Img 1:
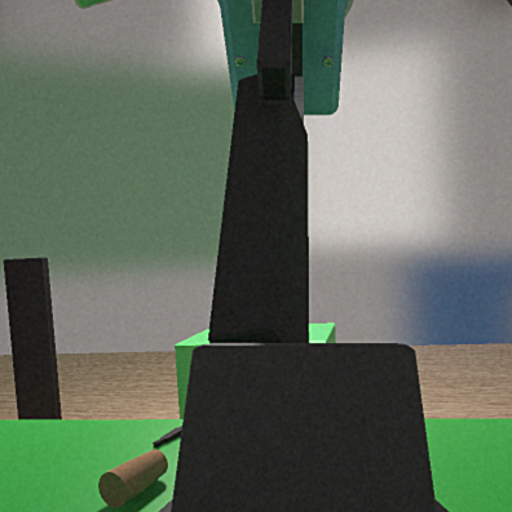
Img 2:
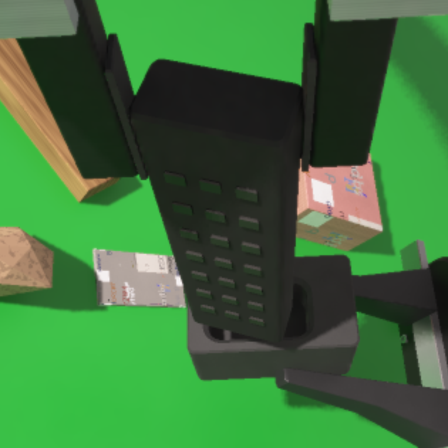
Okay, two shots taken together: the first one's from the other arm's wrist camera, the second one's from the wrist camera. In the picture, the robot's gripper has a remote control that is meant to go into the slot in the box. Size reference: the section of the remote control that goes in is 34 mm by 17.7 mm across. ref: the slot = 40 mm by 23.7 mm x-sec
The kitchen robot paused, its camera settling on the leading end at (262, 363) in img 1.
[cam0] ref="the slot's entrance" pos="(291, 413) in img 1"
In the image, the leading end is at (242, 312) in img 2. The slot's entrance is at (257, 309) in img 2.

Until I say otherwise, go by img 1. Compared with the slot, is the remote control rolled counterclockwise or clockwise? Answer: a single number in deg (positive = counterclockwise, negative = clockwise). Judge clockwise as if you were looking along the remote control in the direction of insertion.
-18
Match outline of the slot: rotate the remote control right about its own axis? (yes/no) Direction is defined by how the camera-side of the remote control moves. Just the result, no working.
yes
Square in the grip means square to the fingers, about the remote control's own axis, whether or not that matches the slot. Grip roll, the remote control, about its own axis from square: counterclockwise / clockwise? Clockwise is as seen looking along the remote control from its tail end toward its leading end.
clockwise
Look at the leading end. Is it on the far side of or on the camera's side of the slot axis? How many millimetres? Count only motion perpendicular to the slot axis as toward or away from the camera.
far side, 5.9 mm
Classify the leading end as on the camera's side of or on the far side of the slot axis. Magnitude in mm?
far side, 5.9 mm
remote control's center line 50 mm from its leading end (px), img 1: (269, 222)
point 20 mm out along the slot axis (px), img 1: (292, 340)
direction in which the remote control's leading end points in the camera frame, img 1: [0.00, 0.84, -0.54]
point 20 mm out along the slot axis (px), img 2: (256, 286)
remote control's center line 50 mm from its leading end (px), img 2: (233, 241)
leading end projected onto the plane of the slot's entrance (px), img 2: (244, 328)
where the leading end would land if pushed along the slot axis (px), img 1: (259, 420)
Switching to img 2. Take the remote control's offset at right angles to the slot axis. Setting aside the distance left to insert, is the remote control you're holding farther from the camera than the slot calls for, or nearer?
Nearer
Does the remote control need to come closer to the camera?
No.
